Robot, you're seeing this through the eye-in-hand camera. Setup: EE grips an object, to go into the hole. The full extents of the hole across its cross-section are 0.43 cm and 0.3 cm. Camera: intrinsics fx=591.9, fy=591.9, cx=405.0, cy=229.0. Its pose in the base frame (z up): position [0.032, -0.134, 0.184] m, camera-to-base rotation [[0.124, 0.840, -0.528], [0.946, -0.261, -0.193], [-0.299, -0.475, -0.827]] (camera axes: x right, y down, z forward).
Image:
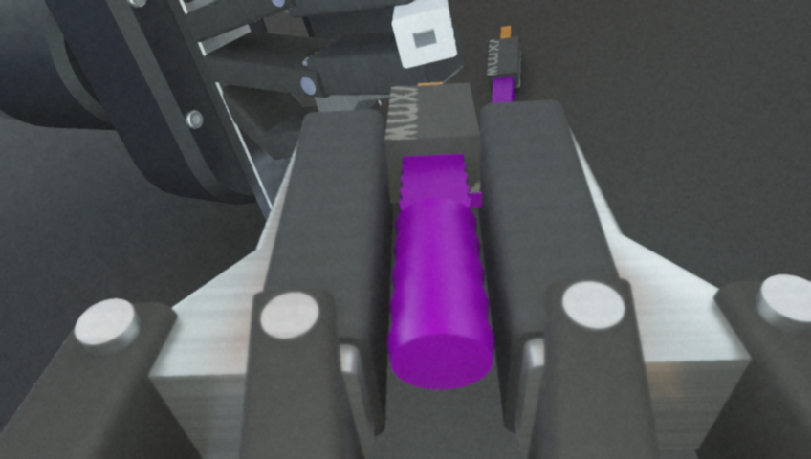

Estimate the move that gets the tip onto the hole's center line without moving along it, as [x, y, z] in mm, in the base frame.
[-1.6, 0.3, 3.2]
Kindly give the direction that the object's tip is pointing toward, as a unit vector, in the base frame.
[-0.90, 0.00, -0.44]
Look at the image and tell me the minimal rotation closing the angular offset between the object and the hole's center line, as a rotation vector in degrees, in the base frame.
[0, 0, 0]
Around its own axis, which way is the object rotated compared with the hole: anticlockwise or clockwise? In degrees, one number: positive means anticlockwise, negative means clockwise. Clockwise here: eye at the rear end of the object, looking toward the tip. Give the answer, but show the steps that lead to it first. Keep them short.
Across its tip, its midline runs from [418, 91] to [442, 89]
Matched to the hole, that would run from [418, 93] to [442, 87]
So it's rolled about 11° clockwise
Final answer: -11
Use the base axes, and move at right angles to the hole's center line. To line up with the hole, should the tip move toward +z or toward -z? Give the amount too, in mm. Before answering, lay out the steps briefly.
Move to the right ≈ -0.7 mm, along [0.12, 0.96, -0.25]
Move away from the viewer ≈ -3.6 mm, along [0.42, -0.27, -0.86]
z: -0.7 × -0.25 + -3.6 × -0.86 = 3.3 mm
Final answer: +z, 3.3 mm
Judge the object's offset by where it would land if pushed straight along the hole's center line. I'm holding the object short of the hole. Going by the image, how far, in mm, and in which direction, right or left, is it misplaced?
0.7 mm, right
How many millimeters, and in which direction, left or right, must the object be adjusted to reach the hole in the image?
0.7 mm, left
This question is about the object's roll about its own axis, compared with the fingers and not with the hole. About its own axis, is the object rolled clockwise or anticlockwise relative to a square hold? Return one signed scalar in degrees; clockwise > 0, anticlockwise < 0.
0
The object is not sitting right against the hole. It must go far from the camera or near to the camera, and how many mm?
Near to the camera, by 3.6 mm.
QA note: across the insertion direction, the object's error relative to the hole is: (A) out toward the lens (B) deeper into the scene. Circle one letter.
B
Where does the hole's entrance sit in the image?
[424, 38]
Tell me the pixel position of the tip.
[430, 90]
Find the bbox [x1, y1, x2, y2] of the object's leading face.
[417, 81, 442, 98]
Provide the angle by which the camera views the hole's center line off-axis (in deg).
15 deg
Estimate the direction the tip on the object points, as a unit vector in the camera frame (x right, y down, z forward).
[0.02, -0.54, 0.84]
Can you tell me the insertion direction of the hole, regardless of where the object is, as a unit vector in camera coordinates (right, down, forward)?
[0.02, -0.54, 0.84]
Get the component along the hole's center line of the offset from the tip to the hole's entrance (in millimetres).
19.1 mm
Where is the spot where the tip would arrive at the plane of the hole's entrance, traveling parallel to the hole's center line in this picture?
[429, 56]
